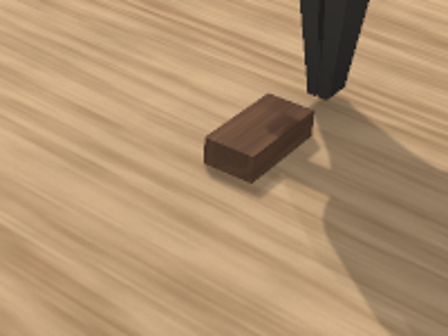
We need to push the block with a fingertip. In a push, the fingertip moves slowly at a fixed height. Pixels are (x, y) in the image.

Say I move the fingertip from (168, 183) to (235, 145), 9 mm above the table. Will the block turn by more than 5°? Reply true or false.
false

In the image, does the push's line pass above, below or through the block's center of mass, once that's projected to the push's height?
Through it

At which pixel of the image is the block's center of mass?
(260, 136)

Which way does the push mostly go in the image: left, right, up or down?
right
